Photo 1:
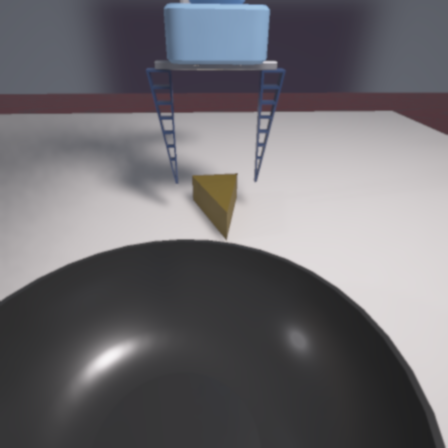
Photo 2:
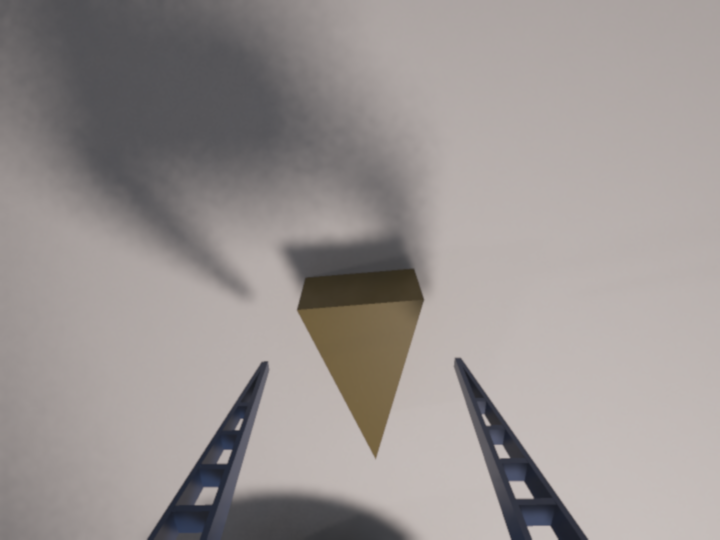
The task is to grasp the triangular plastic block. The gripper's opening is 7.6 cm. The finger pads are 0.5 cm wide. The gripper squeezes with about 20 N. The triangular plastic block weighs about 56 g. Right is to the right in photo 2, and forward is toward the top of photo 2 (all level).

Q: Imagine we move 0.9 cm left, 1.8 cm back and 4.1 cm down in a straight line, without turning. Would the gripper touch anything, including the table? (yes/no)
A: yes
